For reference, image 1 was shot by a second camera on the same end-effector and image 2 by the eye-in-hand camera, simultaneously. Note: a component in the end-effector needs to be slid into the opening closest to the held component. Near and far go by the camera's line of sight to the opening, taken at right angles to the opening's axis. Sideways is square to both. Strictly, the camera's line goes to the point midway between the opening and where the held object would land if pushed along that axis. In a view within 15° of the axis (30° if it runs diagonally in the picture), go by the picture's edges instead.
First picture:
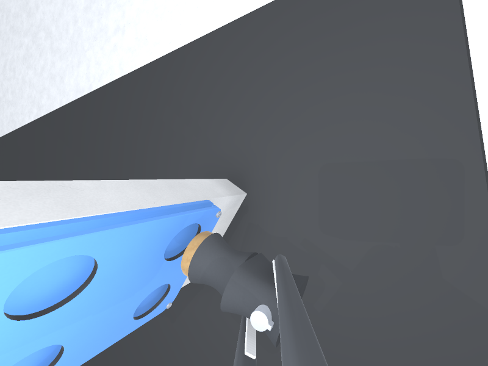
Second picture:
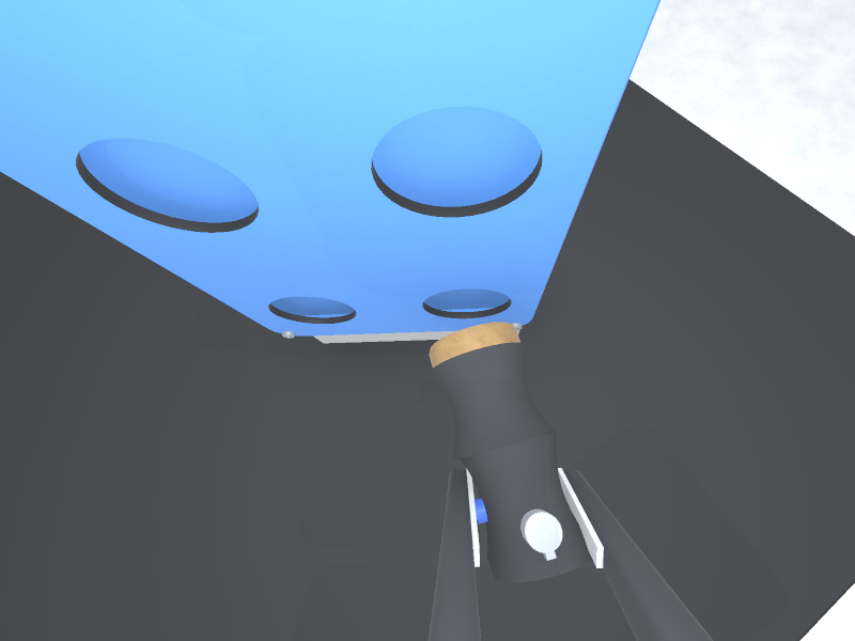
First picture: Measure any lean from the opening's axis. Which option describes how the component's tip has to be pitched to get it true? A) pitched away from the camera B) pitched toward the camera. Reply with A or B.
B
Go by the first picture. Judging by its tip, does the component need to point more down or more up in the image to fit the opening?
up
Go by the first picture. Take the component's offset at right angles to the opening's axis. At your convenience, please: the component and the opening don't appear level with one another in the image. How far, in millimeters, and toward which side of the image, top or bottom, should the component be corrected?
Toward the bottom, 1.2 mm
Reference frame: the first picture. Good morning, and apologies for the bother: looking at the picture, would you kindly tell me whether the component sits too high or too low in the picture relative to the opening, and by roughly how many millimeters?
Too high, by 1.2 mm
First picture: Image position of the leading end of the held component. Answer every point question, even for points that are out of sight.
[197, 252]
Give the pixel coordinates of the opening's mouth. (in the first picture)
[183, 242]
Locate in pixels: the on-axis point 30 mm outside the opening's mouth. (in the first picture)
[219, 276]
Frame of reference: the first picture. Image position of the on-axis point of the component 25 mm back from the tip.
[232, 272]
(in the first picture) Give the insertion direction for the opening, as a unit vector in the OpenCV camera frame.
[-0.75, -0.54, 0.38]
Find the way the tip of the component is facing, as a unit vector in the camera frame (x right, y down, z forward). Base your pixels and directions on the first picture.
[-0.84, -0.31, 0.44]
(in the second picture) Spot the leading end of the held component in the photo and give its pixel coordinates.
[471, 339]
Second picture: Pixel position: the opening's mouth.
[466, 305]
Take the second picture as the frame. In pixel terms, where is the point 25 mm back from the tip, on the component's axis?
[495, 419]
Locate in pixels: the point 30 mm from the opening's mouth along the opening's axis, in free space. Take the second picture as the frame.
[469, 401]
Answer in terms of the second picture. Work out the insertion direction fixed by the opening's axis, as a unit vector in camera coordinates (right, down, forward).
[0.00, -0.95, 0.30]
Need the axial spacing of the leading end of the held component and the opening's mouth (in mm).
10.9
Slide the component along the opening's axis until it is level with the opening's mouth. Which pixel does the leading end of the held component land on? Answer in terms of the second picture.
[470, 305]
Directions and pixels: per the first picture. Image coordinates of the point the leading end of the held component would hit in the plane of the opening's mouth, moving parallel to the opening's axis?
[185, 240]
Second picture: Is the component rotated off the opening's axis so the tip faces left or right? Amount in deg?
14° left
